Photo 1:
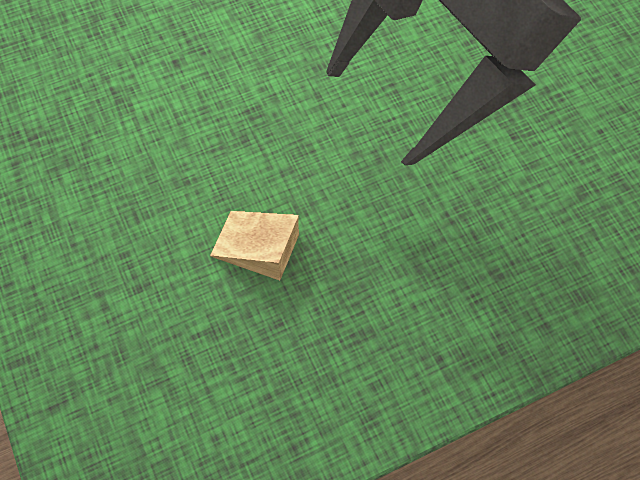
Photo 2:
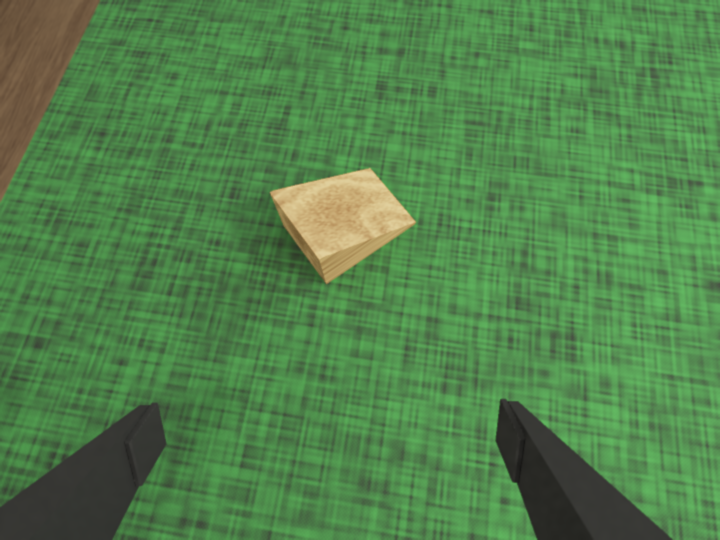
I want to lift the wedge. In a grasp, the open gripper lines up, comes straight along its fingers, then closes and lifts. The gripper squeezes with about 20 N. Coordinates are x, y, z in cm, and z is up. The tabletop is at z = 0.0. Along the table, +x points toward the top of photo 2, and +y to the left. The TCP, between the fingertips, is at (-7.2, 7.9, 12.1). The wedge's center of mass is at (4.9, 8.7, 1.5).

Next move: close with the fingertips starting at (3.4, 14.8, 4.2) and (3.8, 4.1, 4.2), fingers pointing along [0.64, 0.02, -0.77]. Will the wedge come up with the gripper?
No
